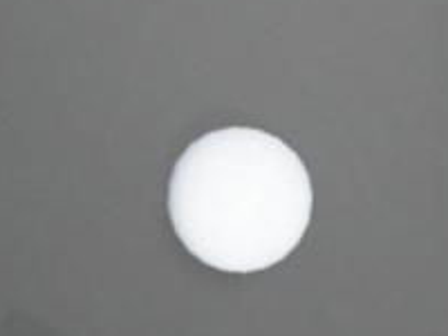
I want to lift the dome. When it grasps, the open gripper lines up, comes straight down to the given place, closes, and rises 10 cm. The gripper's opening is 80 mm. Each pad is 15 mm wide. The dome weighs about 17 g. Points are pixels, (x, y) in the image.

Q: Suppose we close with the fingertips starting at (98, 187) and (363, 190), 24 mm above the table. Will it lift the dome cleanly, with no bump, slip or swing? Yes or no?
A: No
